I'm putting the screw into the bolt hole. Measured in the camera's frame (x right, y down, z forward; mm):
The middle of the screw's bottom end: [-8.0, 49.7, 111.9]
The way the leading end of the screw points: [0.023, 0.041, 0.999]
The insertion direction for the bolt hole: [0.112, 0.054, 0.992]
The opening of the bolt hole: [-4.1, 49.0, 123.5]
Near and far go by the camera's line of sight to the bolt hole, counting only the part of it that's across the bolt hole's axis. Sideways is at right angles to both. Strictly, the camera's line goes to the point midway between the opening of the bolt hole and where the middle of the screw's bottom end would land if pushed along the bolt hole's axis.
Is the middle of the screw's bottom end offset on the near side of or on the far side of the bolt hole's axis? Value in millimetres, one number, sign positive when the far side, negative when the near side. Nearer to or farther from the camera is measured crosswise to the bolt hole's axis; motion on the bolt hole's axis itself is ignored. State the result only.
2.3
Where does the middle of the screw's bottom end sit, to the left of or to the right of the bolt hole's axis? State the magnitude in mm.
Left, 1.9 mm
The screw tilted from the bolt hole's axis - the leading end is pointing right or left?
Left
